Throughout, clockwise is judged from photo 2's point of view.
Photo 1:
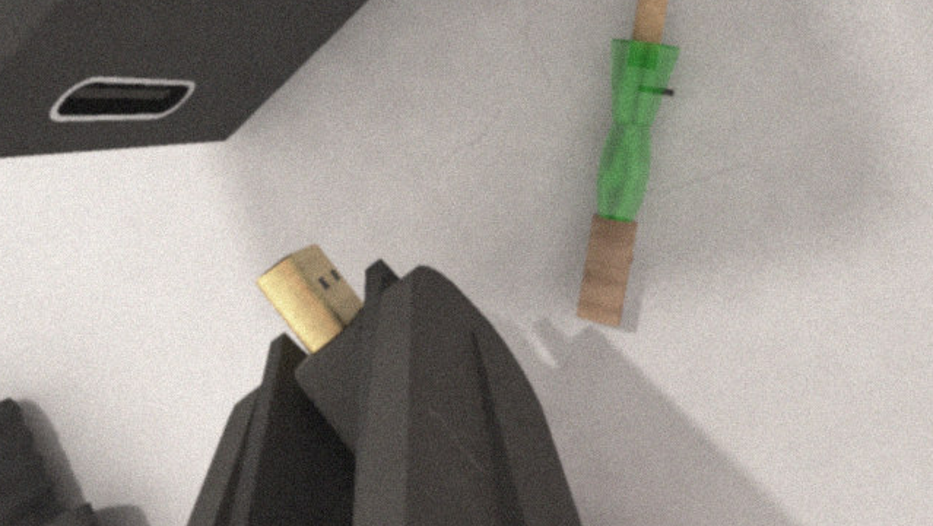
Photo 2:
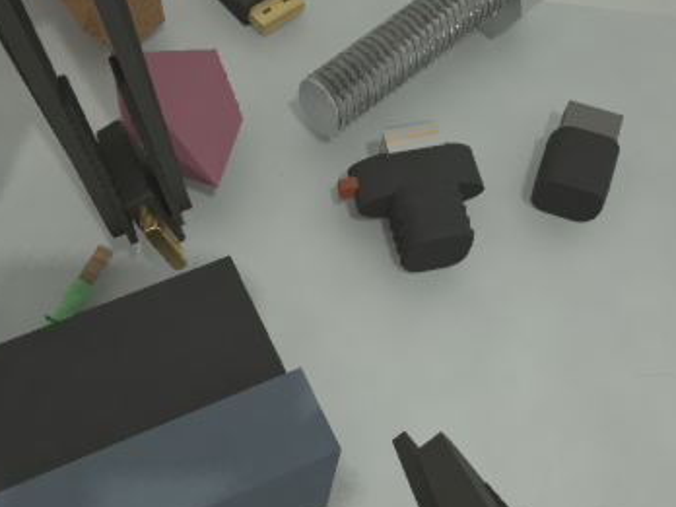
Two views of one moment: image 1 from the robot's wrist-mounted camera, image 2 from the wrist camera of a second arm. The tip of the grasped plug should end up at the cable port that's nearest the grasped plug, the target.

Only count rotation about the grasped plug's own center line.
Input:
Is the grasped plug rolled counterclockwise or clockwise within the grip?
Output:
counterclockwise
